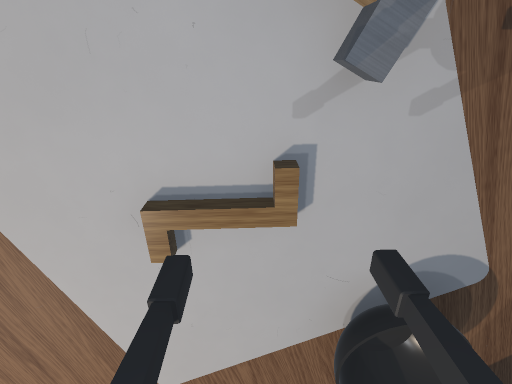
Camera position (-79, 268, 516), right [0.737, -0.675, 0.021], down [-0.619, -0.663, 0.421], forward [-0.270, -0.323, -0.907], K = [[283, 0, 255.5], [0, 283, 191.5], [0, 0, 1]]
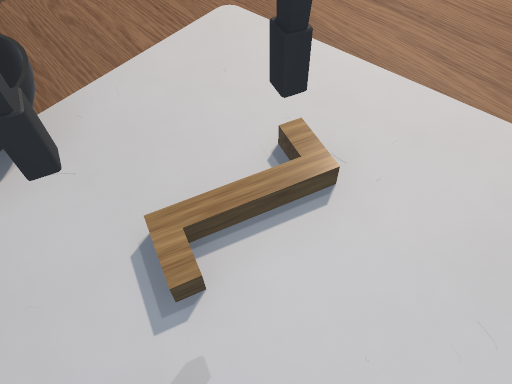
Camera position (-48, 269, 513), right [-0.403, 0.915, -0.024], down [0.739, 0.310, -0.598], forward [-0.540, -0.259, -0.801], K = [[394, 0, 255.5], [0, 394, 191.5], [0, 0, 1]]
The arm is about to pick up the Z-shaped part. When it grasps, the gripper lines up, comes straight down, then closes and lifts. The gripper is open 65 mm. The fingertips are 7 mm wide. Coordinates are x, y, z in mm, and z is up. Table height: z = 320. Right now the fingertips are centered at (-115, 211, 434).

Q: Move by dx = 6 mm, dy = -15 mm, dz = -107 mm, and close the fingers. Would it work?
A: Yes.

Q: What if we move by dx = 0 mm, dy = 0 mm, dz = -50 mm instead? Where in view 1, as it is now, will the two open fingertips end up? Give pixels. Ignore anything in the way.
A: (209, 202) and (333, 199)

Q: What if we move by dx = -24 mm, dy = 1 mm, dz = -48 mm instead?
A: (176, 230) and (297, 227)

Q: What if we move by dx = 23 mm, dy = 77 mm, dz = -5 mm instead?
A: (37, 39) and (279, 35)

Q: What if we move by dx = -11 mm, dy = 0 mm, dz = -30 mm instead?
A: (187, 237) and (325, 233)

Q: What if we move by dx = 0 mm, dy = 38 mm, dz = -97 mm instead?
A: (175, 129) and (278, 127)

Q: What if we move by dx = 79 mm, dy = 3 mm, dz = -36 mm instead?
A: (337, 93) and (498, 90)

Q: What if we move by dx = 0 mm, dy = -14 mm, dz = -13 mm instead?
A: (222, 265) and (376, 260)

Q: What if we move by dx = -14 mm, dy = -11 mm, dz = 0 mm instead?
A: (188, 301) and (355, 296)
